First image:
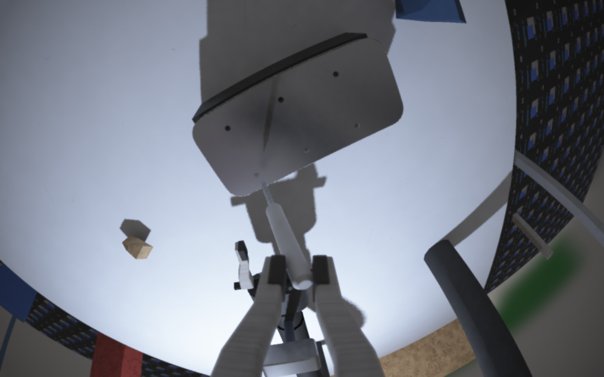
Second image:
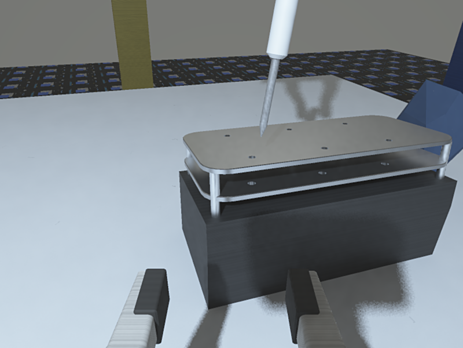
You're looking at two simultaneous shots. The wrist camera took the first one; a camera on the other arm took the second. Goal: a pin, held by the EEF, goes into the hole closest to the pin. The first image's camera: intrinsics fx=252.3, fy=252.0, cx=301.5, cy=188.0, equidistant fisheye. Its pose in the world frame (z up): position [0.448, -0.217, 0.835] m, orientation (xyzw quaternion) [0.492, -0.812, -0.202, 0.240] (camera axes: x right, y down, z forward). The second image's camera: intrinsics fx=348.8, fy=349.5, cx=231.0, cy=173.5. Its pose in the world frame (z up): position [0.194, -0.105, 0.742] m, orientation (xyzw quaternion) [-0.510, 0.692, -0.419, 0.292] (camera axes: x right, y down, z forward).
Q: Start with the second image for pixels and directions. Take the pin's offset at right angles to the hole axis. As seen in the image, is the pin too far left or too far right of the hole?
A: Too far right

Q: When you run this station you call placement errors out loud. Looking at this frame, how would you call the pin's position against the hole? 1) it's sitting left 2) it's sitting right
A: 2

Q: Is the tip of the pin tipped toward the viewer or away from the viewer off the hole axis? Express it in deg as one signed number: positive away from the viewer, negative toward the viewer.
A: 1

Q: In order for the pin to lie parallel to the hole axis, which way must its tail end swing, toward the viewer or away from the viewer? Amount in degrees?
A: 1 degree away

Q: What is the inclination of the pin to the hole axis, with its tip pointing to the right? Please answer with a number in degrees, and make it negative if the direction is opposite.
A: -9

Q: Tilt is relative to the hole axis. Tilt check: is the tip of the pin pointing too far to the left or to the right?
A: left
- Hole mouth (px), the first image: (256,175)
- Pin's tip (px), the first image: (262,181)
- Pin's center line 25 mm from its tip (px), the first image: (268,196)
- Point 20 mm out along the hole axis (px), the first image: (256,186)
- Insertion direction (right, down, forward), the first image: [-0.14, -0.48, 0.87]
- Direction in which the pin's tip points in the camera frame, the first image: [-0.30, -0.46, 0.84]
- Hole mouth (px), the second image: (251,157)
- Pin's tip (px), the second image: (261,136)
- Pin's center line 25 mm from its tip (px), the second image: (270,89)
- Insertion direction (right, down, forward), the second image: [0.01, 0.93, 0.38]
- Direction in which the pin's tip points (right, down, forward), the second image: [-0.15, 0.91, 0.39]
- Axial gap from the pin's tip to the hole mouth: 11.5 mm
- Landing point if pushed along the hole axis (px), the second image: (260,157)
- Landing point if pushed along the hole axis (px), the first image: (262,174)

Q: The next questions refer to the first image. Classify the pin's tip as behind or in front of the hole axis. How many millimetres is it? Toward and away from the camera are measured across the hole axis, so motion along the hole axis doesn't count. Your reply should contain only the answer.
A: 0.6 mm in front

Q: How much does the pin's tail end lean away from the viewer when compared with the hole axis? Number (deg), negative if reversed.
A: -1

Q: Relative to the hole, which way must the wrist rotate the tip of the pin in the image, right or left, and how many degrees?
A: Right, 9 degrees

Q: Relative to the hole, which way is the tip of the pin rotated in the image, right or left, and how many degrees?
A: Left, 9 degrees
